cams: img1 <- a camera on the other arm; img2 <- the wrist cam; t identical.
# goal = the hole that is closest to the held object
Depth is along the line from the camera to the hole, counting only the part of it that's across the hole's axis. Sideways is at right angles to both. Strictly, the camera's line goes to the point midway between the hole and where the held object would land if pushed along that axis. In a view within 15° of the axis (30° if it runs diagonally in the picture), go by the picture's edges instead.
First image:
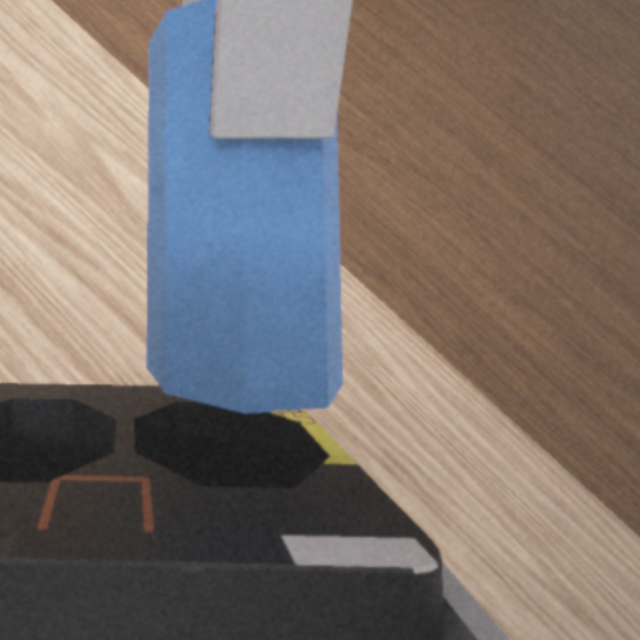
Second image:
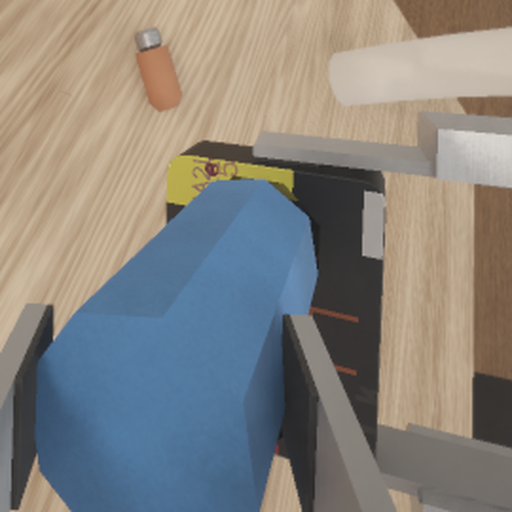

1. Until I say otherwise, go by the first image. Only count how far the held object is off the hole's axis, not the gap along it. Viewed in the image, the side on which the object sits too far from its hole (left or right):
Right
